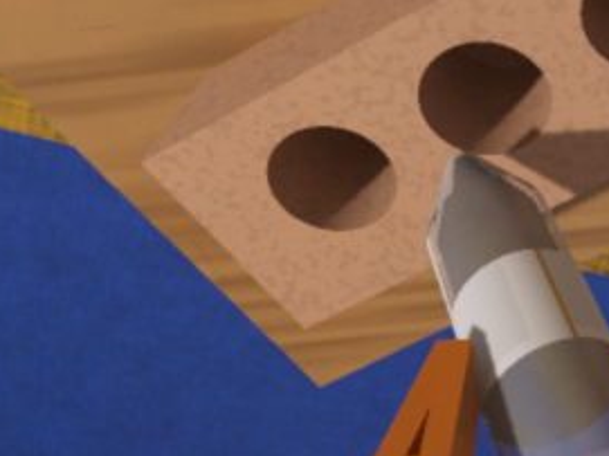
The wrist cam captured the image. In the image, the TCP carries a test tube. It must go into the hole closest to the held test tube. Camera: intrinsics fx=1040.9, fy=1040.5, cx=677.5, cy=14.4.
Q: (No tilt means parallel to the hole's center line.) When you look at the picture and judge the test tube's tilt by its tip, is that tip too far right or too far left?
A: The tip is too far left.
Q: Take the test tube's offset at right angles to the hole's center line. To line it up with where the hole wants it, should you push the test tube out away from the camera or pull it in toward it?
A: Pull in
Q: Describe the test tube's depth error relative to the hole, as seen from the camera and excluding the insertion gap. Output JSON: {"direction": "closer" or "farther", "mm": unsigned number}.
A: {"direction": "farther", "mm": 7}
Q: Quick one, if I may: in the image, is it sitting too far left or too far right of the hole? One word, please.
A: left
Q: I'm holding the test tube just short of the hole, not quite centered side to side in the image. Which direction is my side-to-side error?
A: Leftward.
